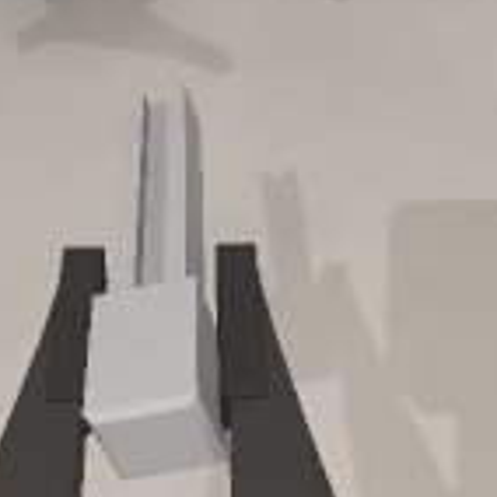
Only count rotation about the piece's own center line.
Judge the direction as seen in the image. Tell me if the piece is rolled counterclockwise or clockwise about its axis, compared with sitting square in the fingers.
counterclockwise
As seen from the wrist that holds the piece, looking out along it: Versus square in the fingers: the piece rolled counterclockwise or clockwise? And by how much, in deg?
14.8° counterclockwise
